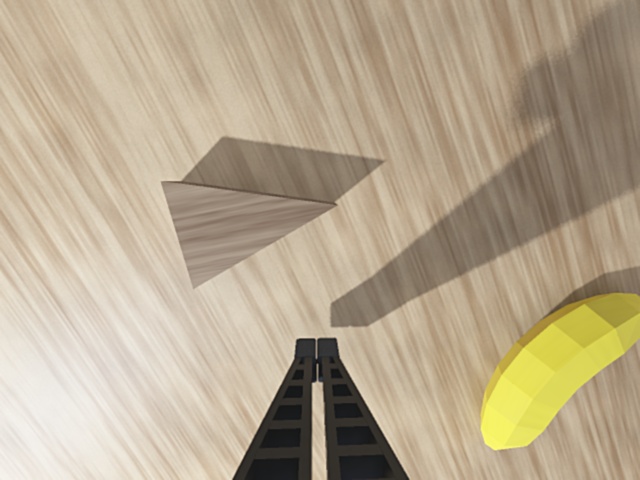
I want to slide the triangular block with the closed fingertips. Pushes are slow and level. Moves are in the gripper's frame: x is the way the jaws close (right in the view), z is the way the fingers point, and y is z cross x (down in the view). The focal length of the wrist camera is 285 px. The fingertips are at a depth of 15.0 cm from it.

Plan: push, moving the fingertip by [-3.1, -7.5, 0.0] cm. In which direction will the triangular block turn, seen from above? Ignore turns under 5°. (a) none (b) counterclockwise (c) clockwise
b

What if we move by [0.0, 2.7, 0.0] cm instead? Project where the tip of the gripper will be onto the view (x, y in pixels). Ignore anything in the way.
[317, 395]

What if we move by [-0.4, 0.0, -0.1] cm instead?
[308, 351]
